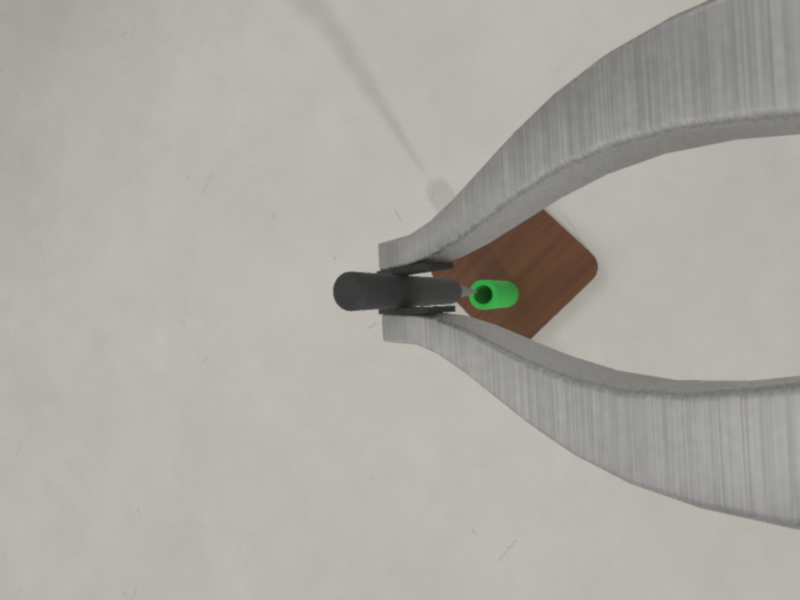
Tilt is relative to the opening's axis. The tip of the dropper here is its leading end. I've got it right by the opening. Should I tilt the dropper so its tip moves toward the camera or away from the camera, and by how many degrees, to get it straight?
Tip toward the camera, 2°
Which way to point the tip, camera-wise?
Toward the camera.
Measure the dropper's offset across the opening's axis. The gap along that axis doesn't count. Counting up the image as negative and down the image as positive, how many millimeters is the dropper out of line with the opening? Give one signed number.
-1.2 mm
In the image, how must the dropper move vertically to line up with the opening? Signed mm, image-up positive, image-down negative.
-1.2 mm
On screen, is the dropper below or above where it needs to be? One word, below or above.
above
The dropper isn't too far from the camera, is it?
Yes, it is.
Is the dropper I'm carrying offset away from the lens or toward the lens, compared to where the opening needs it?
It's offset away from the lens.
